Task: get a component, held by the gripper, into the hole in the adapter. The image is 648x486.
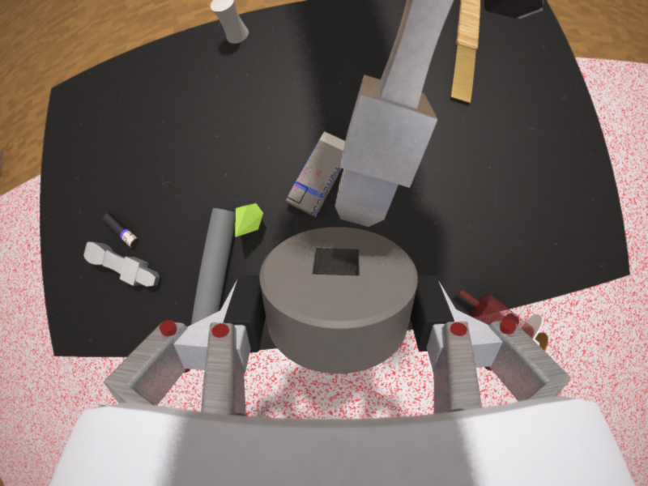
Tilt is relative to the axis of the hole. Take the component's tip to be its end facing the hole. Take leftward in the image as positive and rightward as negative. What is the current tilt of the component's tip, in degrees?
13.6°
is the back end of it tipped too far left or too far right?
right
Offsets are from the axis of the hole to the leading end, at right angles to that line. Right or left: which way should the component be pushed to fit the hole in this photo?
It should be pushed to the left.
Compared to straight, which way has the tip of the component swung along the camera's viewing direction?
Away from the camera
